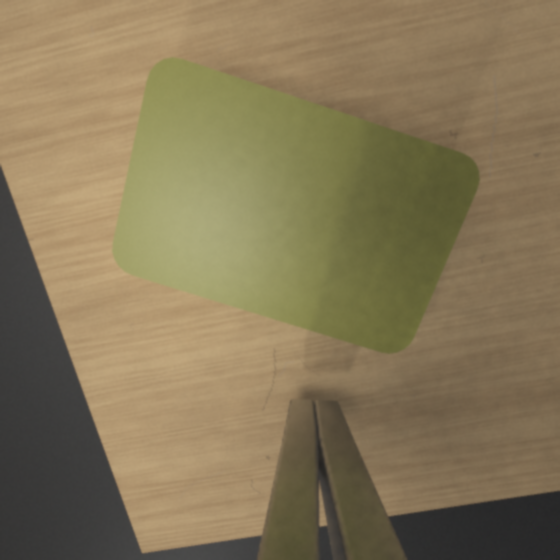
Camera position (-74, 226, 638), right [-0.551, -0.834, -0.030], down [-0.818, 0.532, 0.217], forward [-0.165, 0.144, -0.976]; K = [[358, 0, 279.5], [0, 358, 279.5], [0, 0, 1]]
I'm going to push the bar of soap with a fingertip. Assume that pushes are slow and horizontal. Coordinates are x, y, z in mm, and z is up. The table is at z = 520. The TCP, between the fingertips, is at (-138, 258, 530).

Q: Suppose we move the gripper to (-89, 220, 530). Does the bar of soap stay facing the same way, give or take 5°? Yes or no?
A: No

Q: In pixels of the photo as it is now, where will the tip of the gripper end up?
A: (336, 231)

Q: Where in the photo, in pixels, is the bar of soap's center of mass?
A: (289, 215)
